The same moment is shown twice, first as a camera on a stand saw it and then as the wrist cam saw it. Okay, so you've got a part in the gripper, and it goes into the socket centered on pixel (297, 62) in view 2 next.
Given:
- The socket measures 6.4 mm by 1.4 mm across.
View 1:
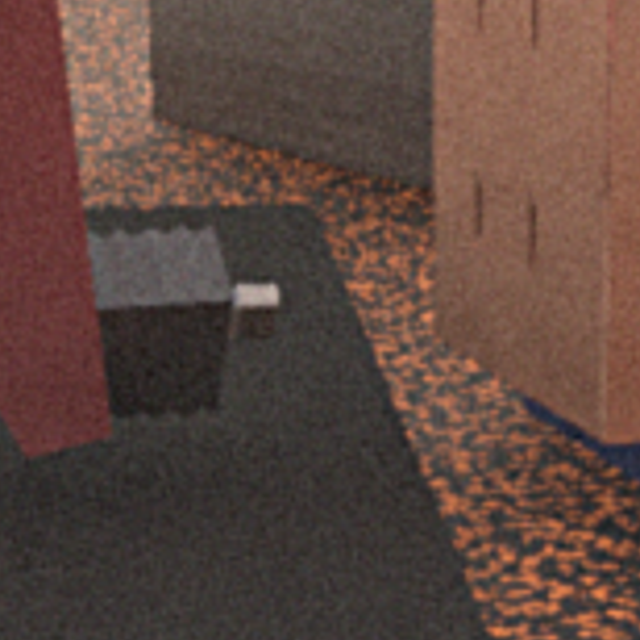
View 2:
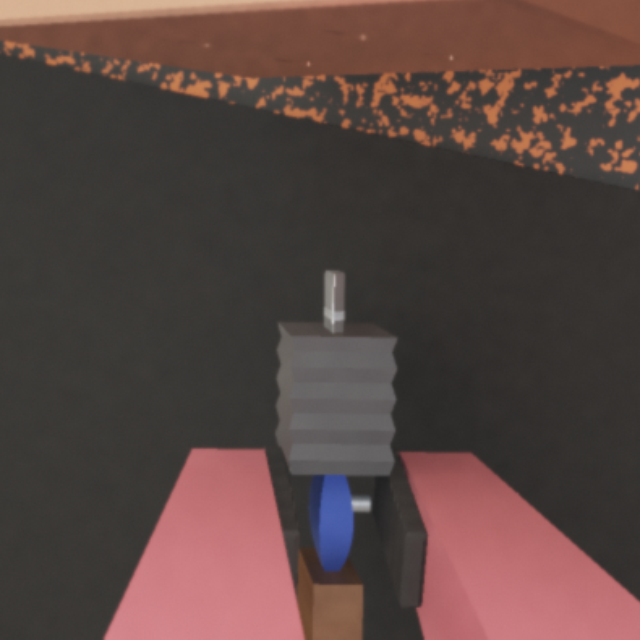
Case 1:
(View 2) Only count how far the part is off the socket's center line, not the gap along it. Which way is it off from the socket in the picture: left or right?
Right
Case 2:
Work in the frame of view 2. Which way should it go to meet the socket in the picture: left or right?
Left
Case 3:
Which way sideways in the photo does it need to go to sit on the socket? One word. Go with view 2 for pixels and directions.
left
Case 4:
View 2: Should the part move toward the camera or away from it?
toward
